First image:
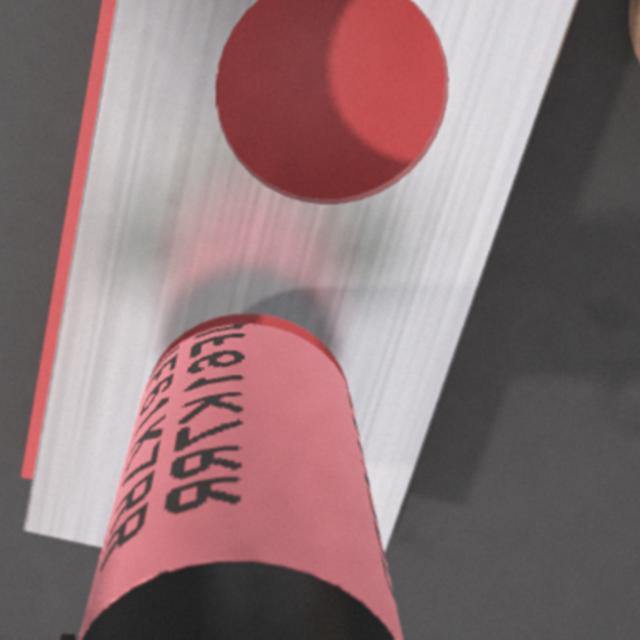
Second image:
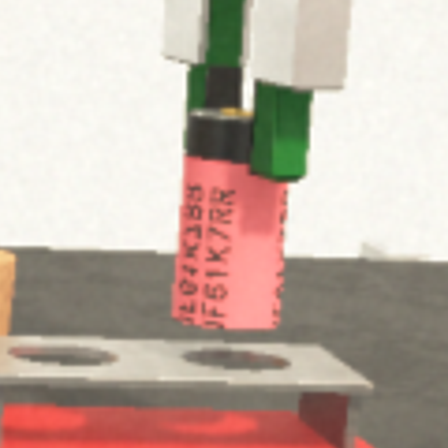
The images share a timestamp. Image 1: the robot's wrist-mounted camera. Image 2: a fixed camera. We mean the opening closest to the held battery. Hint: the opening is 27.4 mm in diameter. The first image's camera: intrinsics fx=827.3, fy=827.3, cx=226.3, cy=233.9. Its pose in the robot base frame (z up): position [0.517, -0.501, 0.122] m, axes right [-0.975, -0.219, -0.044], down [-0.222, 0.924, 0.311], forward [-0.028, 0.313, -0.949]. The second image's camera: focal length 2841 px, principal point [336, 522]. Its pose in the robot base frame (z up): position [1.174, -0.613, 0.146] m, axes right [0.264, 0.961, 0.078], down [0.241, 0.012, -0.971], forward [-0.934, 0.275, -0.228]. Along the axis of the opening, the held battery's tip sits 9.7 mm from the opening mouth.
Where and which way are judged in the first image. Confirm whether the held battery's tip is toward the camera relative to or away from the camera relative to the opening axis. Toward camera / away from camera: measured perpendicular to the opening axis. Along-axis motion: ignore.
toward
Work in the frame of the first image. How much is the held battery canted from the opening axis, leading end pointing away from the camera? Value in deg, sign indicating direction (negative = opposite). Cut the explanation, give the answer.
-0.5
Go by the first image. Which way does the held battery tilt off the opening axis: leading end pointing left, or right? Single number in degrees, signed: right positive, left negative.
-0.5
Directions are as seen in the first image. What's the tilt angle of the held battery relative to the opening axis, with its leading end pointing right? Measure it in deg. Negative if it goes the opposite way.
-0.5
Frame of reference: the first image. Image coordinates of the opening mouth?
[247, 407]
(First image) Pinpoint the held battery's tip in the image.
[246, 420]
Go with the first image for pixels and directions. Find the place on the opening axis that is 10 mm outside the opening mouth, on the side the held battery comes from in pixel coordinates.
[246, 449]
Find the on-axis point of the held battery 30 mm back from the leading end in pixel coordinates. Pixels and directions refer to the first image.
[242, 604]
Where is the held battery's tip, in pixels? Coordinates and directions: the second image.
[225, 321]
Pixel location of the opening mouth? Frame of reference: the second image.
[236, 359]
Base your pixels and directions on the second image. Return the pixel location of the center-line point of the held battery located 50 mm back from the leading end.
[240, 115]
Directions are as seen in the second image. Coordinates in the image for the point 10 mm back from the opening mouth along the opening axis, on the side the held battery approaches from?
[239, 319]
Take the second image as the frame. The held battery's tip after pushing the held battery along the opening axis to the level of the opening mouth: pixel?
[222, 360]
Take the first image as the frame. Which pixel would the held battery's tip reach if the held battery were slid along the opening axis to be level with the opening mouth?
[247, 382]
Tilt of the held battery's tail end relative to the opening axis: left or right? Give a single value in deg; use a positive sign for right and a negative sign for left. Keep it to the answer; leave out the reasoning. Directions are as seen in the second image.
0.3
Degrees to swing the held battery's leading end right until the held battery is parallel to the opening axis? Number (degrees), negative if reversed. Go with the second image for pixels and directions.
0.3
